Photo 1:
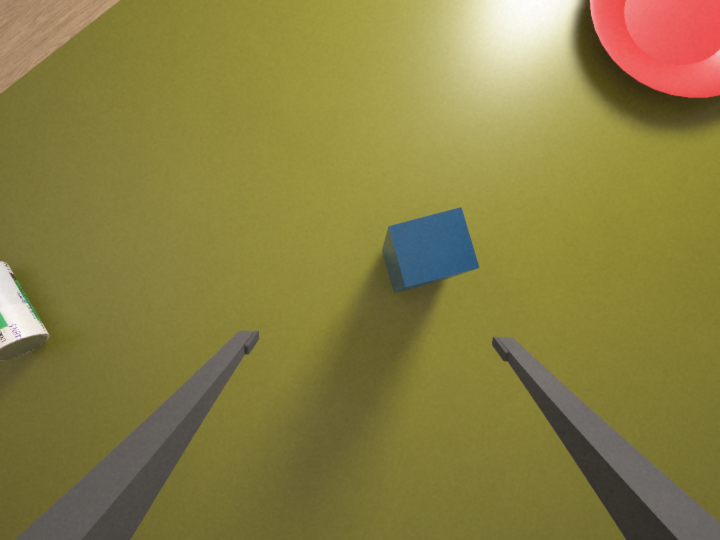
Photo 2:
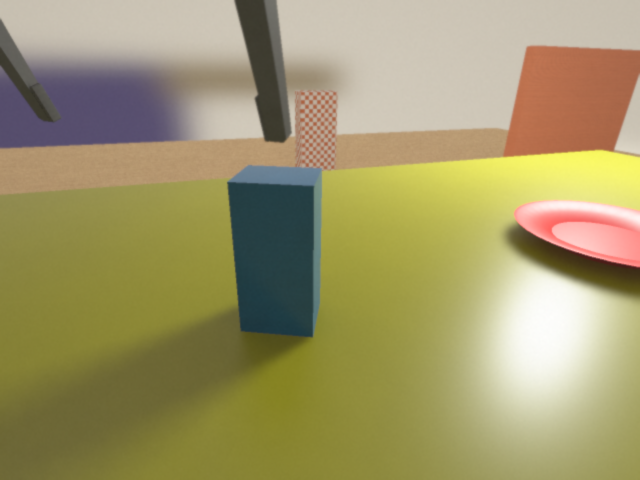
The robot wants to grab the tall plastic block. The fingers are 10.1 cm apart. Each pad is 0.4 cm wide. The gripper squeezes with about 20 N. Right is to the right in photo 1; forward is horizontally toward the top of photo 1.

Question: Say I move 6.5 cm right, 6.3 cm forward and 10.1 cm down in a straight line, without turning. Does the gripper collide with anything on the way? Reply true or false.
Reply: true
